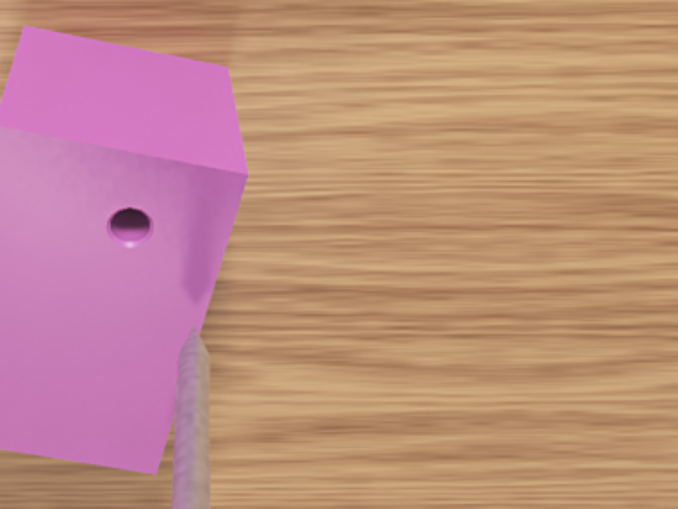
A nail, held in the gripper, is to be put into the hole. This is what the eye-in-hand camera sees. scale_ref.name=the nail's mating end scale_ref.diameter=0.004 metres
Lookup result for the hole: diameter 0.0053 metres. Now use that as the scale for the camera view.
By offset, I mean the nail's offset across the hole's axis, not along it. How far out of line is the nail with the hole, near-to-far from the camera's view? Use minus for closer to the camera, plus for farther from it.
+14.3 mm

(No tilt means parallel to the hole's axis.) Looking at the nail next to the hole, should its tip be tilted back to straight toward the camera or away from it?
Its tip should be tilted back toward the camera.

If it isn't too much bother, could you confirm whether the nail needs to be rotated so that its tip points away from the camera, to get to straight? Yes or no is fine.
No

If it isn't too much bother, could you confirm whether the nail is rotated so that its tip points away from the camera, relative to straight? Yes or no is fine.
Yes

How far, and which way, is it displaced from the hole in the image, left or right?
8.3 mm right

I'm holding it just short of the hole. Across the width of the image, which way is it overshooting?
To the right.

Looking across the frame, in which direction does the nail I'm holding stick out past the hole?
To the right.

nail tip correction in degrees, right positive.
-4

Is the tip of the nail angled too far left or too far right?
Too far right

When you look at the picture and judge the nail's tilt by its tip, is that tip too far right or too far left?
The tip is too far right.
